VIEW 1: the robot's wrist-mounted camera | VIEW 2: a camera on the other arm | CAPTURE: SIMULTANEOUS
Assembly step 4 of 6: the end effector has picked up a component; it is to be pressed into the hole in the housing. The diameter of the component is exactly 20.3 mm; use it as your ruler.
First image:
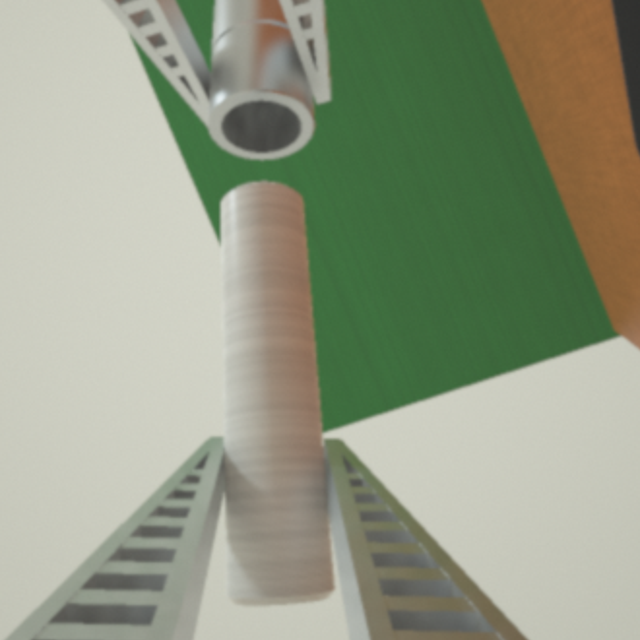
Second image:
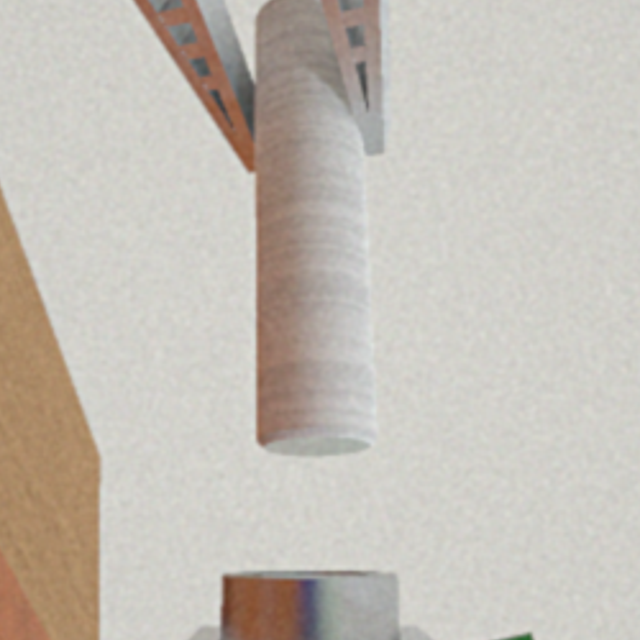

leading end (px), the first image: [261, 200]
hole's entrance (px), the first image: [261, 128]
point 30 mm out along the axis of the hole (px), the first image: [261, 228]
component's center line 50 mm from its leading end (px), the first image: [271, 407]
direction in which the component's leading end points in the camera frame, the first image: [-0.06, -0.90, 0.44]
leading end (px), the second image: [317, 447]
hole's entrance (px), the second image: [310, 572]
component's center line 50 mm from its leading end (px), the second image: [310, 179]
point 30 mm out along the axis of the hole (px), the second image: [310, 384]
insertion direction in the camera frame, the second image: [0.00, 0.97, -0.23]
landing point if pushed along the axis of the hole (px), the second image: [317, 572]
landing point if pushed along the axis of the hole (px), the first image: [261, 136]

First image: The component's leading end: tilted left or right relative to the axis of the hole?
left

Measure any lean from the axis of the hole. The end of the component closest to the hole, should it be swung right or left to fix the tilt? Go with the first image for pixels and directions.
It should be swung right.

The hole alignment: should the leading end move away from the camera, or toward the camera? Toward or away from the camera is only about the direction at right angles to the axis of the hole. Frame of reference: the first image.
toward

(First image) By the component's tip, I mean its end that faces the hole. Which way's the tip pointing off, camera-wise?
Toward the camera.

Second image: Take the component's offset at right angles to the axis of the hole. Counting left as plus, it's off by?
-1.2 mm

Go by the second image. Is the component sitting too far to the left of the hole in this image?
No
